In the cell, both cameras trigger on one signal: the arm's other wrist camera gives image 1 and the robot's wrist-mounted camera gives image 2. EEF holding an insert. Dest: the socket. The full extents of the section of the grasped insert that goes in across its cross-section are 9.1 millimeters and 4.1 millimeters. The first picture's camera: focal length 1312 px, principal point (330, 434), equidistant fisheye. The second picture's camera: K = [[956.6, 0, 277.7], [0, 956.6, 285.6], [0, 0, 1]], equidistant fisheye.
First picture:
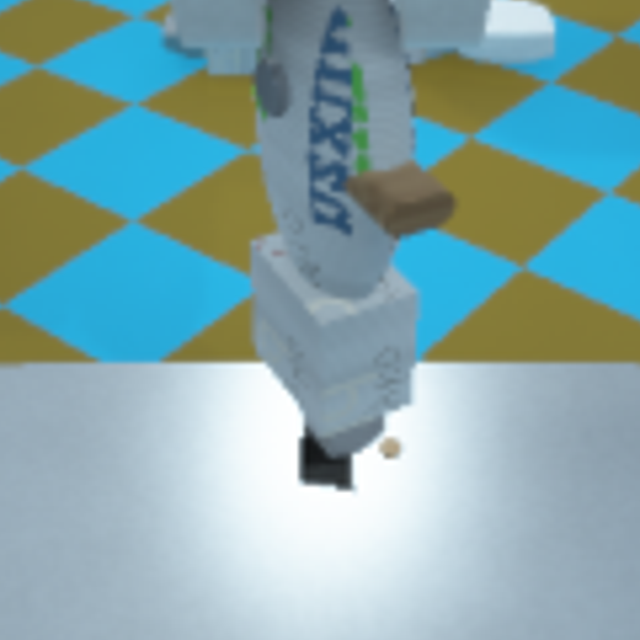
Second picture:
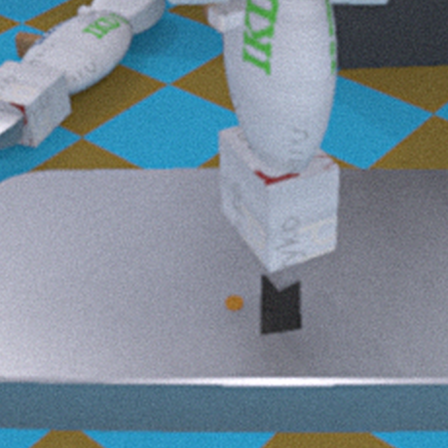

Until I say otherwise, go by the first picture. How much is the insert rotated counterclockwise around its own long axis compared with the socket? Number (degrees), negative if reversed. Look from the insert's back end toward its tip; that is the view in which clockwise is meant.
28.1

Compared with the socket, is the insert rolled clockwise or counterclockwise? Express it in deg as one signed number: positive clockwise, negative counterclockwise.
-28.1

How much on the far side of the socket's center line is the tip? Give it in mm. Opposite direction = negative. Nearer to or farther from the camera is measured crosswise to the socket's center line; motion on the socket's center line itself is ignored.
-1.7

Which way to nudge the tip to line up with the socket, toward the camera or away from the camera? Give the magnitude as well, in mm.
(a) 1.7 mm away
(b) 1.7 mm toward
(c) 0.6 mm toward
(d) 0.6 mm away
a
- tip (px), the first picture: (331, 435)
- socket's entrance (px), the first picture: (327, 449)
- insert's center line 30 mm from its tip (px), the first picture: (332, 84)
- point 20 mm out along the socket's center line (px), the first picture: (326, 241)
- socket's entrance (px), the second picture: (280, 304)
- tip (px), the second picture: (277, 271)
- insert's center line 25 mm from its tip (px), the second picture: (277, 67)
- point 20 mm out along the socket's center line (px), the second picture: (281, 151)
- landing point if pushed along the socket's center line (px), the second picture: (277, 293)
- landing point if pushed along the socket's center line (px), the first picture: (331, 464)

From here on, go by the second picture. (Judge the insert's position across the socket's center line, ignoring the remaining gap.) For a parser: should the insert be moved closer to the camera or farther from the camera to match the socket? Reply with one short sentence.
It should be moved closer to the camera.

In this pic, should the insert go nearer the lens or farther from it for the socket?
Nearer
